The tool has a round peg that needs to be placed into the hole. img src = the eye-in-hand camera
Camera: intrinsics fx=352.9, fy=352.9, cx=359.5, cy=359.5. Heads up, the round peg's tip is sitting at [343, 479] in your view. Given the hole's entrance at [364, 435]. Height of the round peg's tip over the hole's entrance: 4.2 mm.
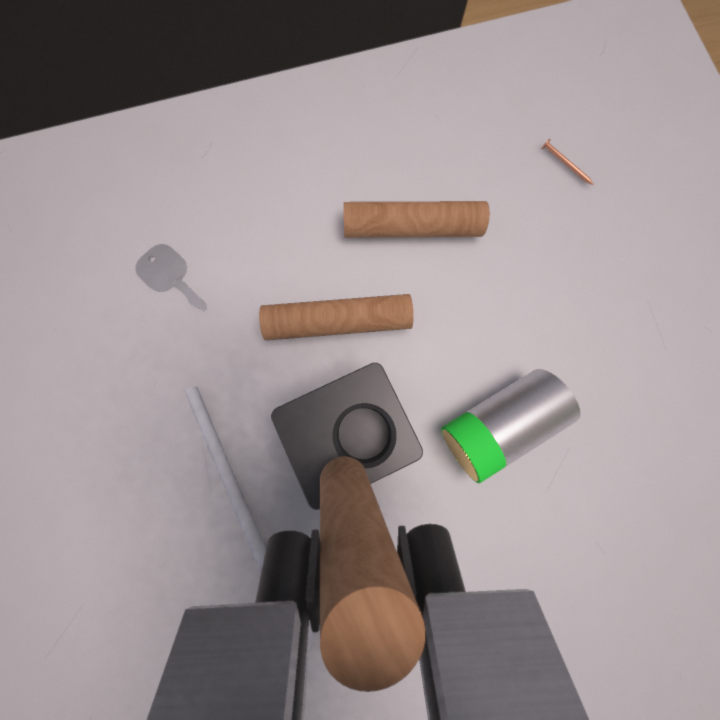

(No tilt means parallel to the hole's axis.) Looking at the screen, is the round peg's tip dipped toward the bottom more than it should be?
No
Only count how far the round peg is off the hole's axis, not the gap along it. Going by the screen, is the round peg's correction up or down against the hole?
The correction is up on the screen.
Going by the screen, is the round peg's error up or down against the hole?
The error is down on the screen.
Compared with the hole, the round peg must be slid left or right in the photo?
Right
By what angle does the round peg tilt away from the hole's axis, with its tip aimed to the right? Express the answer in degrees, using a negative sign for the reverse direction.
-6
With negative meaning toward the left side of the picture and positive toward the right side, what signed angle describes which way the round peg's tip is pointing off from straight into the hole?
-6°
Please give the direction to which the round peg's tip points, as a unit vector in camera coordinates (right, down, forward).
[-0.11, -0.02, 0.99]
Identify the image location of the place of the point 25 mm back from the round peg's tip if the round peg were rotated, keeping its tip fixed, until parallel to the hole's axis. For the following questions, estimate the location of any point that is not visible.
[341, 492]
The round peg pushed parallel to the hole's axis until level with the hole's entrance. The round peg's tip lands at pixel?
[343, 478]
